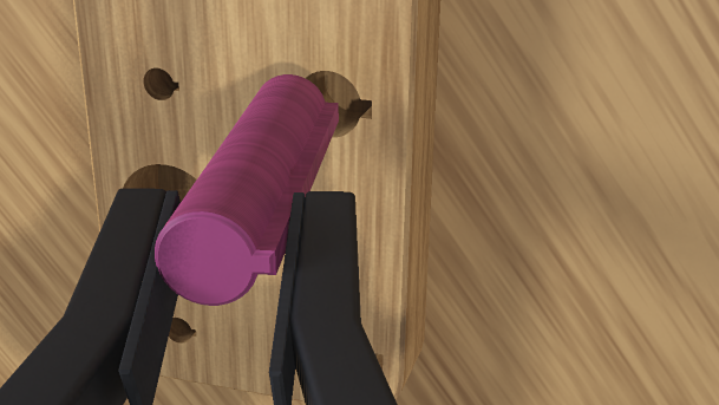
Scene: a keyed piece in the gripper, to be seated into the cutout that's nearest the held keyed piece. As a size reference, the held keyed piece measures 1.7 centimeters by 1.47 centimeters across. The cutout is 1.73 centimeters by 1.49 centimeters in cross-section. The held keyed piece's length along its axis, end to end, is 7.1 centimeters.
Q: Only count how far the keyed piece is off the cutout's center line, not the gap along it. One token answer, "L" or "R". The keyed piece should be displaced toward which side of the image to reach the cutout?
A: R
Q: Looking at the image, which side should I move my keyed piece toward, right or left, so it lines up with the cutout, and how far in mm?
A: Right, 3 mm
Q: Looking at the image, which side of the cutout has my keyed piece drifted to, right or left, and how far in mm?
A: Left, 3 mm
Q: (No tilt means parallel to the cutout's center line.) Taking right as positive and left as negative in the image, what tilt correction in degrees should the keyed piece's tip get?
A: 11°
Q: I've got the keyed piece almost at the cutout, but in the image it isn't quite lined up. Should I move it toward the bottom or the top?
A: bottom
